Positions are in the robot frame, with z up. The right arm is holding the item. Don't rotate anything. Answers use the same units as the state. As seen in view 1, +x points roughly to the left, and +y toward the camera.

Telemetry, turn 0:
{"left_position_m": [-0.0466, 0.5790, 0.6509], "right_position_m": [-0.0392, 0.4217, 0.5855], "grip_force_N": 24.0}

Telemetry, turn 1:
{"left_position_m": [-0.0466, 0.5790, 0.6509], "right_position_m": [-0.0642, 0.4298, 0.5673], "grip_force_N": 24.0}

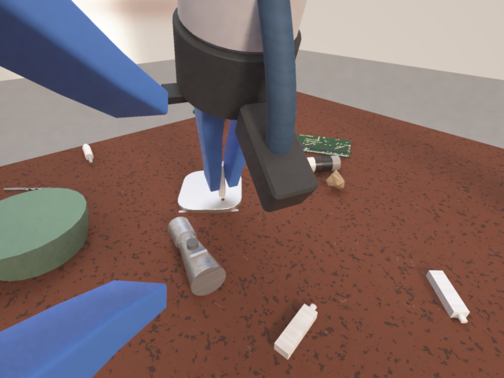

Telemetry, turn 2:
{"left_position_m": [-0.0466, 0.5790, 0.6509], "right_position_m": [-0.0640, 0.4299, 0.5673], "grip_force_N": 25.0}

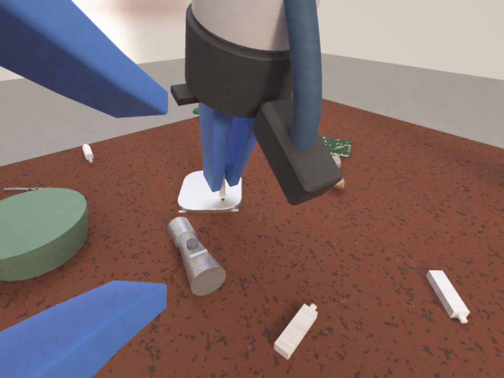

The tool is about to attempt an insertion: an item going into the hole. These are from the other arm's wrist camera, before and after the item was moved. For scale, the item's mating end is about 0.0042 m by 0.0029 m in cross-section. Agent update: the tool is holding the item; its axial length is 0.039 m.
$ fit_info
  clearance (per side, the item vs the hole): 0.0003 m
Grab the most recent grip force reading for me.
25.0 N
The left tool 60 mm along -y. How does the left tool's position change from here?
[0.0000, -0.0600, 0.0000]
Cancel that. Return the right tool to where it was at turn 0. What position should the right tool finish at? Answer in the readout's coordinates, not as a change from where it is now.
[-0.0392, 0.4217, 0.5855]
